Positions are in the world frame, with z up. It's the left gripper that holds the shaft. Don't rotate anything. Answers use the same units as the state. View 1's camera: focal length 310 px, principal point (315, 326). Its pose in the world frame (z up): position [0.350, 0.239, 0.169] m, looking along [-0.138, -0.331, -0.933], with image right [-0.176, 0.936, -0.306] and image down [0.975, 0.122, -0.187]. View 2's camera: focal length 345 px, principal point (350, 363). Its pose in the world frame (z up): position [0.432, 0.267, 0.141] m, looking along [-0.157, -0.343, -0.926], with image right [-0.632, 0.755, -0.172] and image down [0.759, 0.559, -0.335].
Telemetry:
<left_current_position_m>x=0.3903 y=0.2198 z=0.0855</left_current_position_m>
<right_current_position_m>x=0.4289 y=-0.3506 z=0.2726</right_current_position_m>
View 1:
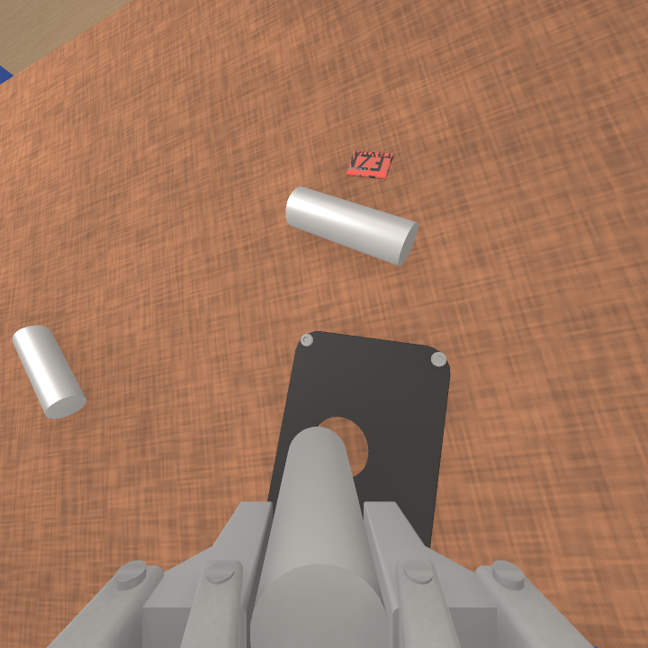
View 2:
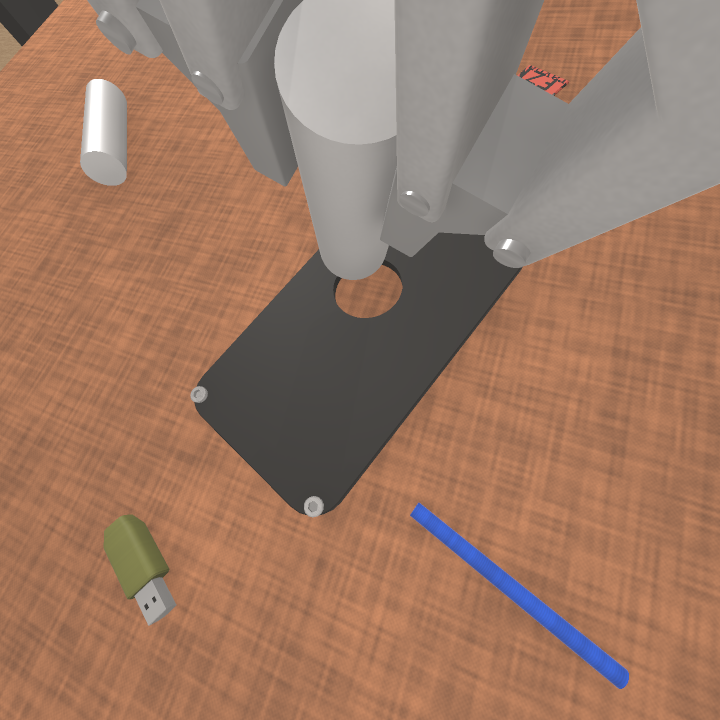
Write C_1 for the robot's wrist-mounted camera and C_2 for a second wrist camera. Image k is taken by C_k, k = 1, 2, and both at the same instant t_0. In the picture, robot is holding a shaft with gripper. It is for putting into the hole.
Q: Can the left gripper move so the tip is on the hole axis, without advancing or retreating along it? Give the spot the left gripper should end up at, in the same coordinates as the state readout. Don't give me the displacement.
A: x=0.3907 y=0.2226 z=0.0855
